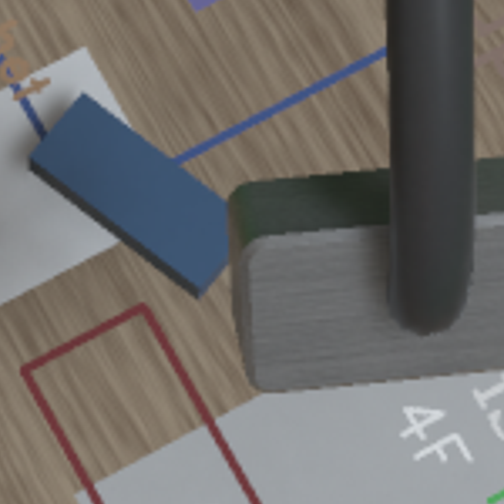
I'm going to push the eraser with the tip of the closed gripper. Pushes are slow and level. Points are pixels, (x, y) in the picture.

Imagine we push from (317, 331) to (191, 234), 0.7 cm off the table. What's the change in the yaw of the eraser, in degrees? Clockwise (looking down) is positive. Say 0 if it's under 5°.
0
